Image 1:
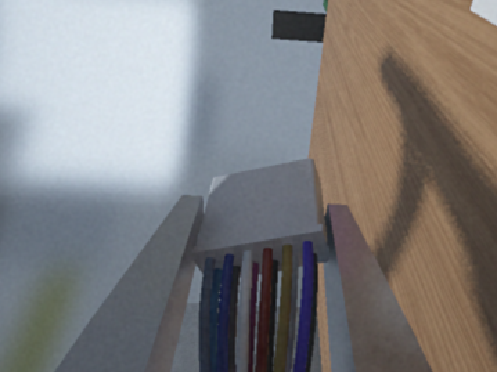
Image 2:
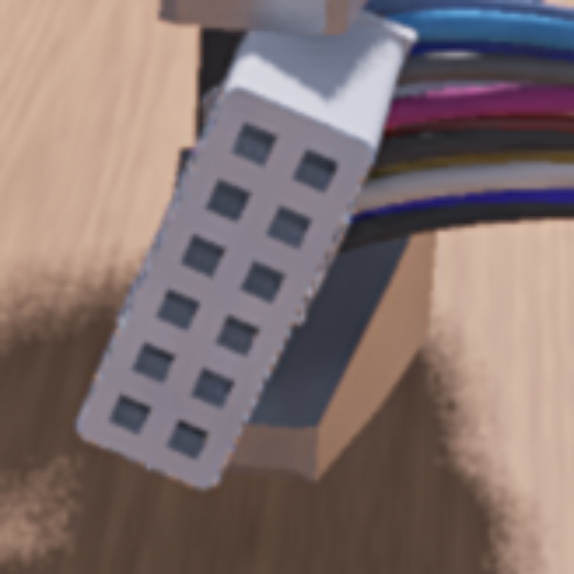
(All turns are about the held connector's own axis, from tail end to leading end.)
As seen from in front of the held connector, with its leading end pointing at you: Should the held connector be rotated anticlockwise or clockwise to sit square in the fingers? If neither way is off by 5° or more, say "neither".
anticlockwise
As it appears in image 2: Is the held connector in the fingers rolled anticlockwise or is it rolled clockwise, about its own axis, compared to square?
clockwise
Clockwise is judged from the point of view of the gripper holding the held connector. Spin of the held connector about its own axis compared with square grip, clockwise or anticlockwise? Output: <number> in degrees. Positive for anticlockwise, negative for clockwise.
20
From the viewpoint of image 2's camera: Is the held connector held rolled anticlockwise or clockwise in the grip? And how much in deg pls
20° clockwise
